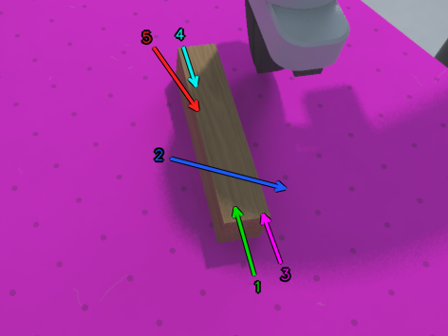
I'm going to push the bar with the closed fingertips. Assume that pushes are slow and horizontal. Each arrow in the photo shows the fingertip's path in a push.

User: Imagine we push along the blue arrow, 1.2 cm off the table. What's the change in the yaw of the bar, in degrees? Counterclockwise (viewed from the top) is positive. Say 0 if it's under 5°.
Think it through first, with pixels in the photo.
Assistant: The push goes from [171, 158] to [284, 188].
In the photo, it goes mostly right.
The center of mass is at [216, 136].
The push's line passes below the center of mass.
Pushing right, below the center of mass, turns it counterclockwise.
Answer: 36
